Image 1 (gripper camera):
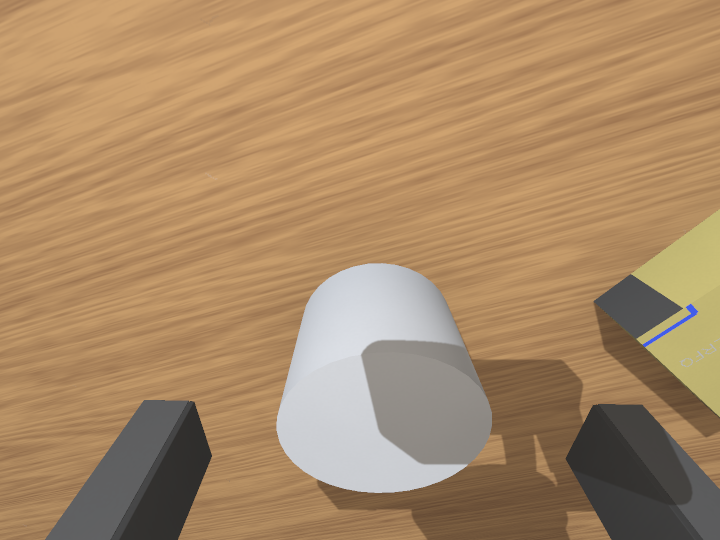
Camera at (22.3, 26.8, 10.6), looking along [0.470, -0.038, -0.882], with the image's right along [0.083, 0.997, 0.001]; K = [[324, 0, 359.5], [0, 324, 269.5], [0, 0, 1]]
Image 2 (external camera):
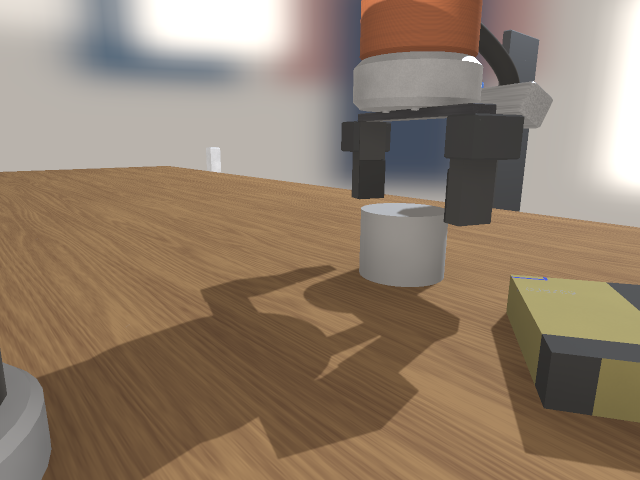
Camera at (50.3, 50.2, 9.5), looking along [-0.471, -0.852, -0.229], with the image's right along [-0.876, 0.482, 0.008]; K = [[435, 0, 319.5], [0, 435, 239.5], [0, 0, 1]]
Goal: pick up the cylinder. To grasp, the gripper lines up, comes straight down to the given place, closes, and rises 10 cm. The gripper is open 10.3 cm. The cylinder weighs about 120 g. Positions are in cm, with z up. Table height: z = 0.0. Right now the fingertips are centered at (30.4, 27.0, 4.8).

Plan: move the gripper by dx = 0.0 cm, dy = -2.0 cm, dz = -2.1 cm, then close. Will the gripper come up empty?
No.

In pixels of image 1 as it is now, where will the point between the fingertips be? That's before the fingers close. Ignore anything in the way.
(327, 376)

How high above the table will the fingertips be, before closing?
2.7 cm

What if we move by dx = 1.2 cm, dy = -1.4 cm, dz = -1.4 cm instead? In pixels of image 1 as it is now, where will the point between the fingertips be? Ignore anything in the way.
(347, 420)

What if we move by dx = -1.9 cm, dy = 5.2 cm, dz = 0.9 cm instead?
(629, 398)

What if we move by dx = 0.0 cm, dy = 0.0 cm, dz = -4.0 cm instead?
(382, 337)

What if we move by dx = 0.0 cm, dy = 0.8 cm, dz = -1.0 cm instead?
(416, 400)
